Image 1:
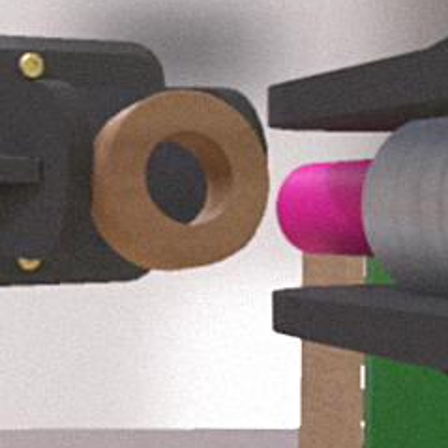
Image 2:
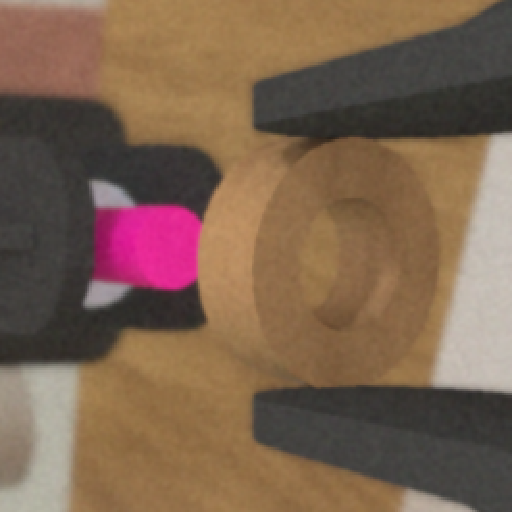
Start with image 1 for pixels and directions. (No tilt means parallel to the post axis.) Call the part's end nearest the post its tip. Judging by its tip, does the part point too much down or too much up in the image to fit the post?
up

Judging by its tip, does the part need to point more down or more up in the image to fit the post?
down

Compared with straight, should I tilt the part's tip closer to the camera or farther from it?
Farther from the camera.

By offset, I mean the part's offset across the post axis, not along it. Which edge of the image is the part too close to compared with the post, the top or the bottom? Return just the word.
top

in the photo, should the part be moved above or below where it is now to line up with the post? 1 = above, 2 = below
2
